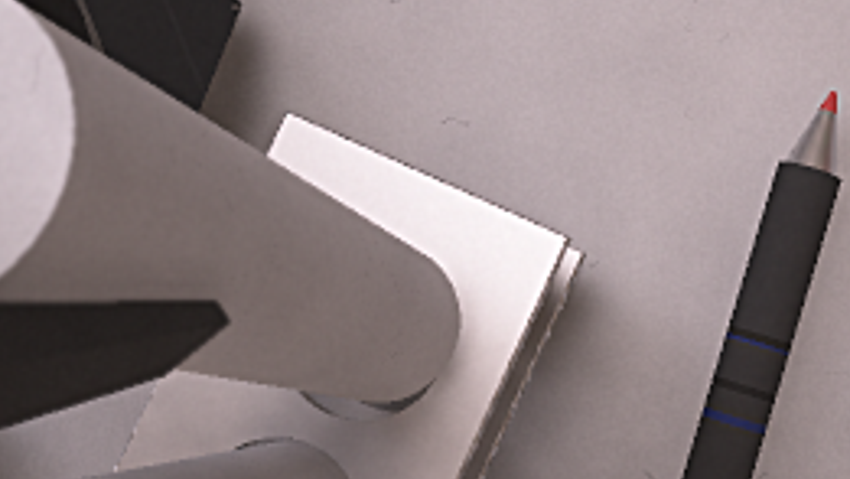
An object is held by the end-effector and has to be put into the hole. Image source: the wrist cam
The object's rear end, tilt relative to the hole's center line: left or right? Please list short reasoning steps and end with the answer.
Leading end at x=382, y=322
50 mm back along its center line: x=257, y=275
If it were straight, that would be at x=280, y=309
The difference has a component of 24.5 px left
At about 9.21 px/mm, that's 24.5 / 9.21 = 2.7 mm
Its rear end leans asin(2.7 / 50) = 3° that way, so its leading end points right
So: Left
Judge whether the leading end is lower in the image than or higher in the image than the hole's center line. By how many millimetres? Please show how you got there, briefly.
Leading end at x=382, y=322, hole at x=363, y=335
Gap along the axis ≈ 2.8 mm
Pushed straight in, it lands at x=387, y=323
Its miss has a component of 12.7 px toward the top of the picture
Scale that way ≈ 6.89 px/mm
Offset = 12.7 / 6.89 = 1.8 mm
So: Higher, 1.8 mm
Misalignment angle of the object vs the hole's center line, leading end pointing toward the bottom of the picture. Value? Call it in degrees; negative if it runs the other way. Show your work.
Leading end at x=382, y=322
50 mm back along its center line: x=257, y=275
If it were straight, that would be at x=280, y=309
The difference has a component of 33.6 px toward the top of the picture
At about 9.23 px/mm, that's 33.6 / 9.23 = 3.6 mm
Its rear end leans asin(3.6 / 50) = 4° that way, so its leading end points toward the bottom of the picture
So: 4
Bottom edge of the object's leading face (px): x=380, y=394
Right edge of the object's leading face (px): x=453, y=322
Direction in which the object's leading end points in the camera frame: [0.06, 0.16, 0.99]
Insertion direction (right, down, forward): [0.01, 0.09, 1.00]
